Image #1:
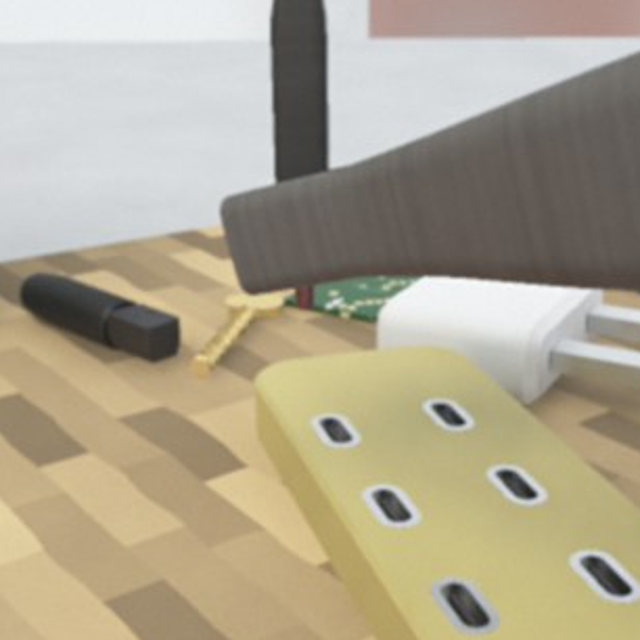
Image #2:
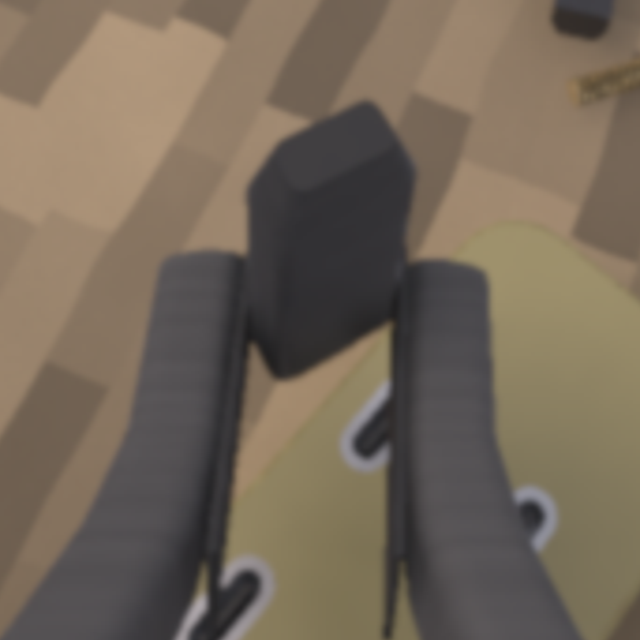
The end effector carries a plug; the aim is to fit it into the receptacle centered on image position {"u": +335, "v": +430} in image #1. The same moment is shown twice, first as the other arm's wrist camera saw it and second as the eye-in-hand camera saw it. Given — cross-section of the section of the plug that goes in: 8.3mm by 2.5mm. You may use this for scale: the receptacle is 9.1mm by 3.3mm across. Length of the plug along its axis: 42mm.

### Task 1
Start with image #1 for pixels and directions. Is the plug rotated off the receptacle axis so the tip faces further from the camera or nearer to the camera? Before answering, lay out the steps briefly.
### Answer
If it were straight, the plug would be seen about 71° from end-on
It's seen about 74° from end-on
Its top leans 74 - 71 = 3° further from the camera, so its tip points nearer to the camera
Final answer: Nearer
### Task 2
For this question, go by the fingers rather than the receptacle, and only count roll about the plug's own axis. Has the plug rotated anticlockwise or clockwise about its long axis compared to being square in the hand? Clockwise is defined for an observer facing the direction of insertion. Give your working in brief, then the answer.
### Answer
Across its tip, its midline runs from (296, 301) to (315, 301)
Square in the fingers, that would run from (298, 300) to (313, 303)
So it's rolled about 32° anticlockwise
Final answer: Anticlockwise
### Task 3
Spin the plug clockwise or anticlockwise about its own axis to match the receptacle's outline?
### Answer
Anticlockwise
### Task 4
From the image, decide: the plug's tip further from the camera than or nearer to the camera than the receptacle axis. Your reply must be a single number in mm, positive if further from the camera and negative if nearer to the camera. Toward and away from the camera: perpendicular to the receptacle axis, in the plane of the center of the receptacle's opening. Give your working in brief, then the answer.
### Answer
Image #1: tip at (306, 301), receptacle at (335, 430)
Image #2: tip at (320, 351), receptacle at (385, 421)
Let g be the gap along the axis, d the offset away from image #1's camera, and s the offset to the right in image #1
s ≈ -3.9 mm
In image #1 it looks 17.1 mm out along the axis: 0.9 g + 0.43 d + 0.01 s = 17.1
In image #2 it looks -6.7 mm across the axis (right is positive): 0.8 d + 0.59 s = -6.7
Solving: g = 21.7 mm, d = -5.5 mm
Final answer: -5.5
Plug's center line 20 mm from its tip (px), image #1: (302, 149)
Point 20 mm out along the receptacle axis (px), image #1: (335, 299)
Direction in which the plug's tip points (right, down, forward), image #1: [-0.02, 0.94, 0.35]
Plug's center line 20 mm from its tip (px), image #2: (326, 265)
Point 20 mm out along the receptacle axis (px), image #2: (390, 361)
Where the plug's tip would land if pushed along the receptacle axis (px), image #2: (322, 418)
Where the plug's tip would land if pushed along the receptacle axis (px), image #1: (308, 447)
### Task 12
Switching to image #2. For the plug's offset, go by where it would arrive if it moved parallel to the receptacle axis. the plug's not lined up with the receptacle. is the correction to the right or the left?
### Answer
to the right
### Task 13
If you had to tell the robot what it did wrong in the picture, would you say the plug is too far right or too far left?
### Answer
I'd say it's too far left.
